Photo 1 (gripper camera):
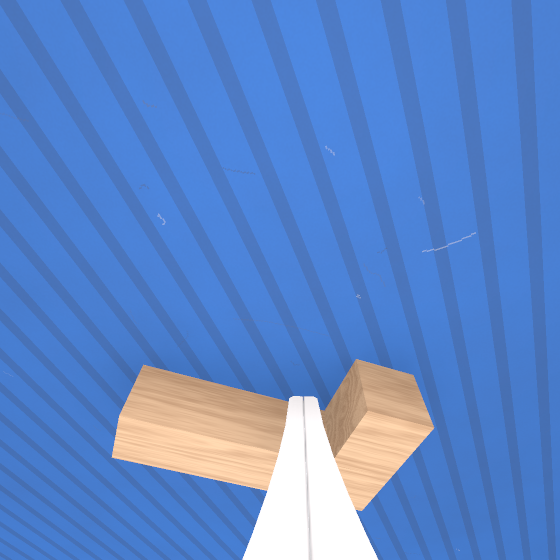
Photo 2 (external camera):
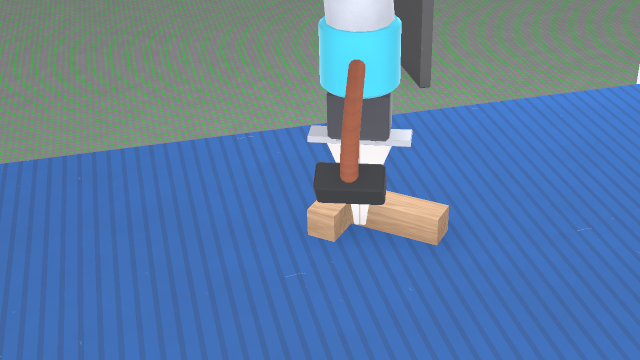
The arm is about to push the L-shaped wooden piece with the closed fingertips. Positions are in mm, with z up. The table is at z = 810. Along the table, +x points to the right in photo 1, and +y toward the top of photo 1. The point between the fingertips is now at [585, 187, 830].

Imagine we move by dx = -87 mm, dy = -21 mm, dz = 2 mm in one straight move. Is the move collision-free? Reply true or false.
false
